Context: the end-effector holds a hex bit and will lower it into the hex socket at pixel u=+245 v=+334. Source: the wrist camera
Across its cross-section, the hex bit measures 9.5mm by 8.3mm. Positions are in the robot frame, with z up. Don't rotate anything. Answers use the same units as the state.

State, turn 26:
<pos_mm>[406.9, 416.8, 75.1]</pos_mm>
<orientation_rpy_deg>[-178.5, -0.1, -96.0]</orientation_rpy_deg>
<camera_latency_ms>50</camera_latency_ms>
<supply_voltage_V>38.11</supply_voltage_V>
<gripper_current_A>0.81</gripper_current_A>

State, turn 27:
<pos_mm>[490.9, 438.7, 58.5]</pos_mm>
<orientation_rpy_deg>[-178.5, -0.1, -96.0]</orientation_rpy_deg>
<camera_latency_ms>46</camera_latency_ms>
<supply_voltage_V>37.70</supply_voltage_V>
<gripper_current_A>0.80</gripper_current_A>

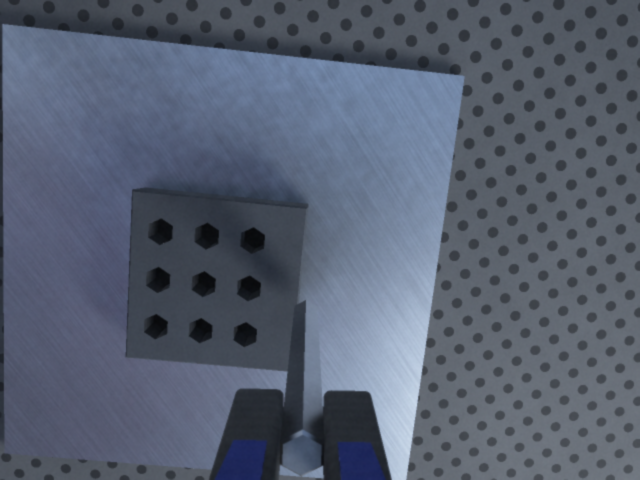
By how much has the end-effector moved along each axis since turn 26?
[84.0, 21.9, -16.6]
